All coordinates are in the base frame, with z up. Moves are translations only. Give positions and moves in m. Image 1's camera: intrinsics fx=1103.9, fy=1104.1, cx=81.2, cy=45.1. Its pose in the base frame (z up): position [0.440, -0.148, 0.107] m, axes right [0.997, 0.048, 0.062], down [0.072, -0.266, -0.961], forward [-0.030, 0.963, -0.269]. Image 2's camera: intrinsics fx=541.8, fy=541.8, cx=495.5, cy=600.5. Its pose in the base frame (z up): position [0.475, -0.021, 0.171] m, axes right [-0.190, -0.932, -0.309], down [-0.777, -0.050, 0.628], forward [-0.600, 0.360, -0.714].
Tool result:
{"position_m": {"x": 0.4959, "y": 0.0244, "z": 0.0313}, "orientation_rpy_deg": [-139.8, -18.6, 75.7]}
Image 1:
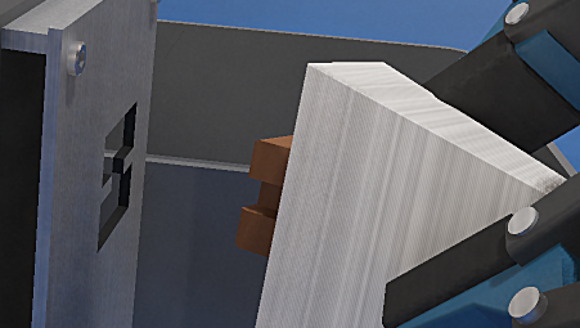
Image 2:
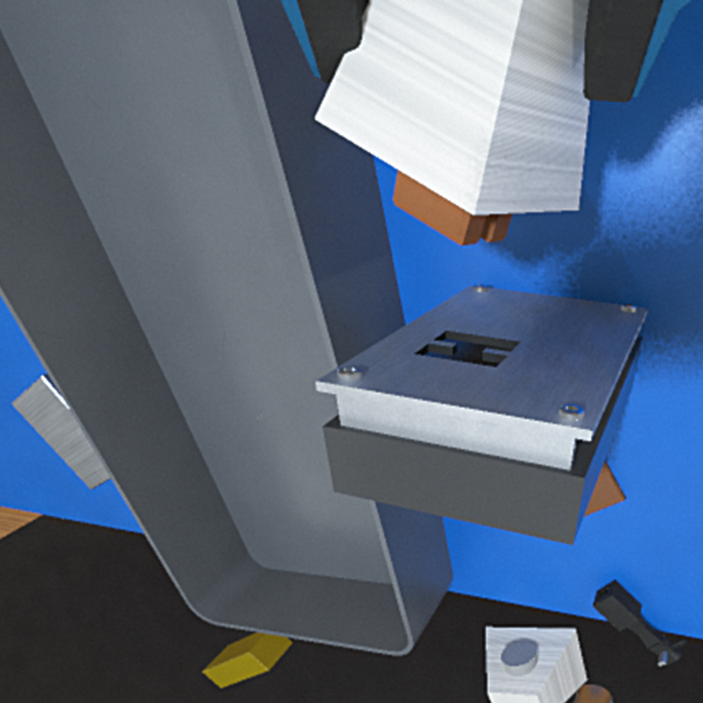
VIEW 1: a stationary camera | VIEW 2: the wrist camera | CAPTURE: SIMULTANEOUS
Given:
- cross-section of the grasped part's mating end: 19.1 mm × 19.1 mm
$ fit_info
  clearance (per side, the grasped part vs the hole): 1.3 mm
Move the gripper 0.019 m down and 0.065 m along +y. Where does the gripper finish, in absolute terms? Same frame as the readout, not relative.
{"x": 0.4959, "y": 0.0894, "z": 0.0123}
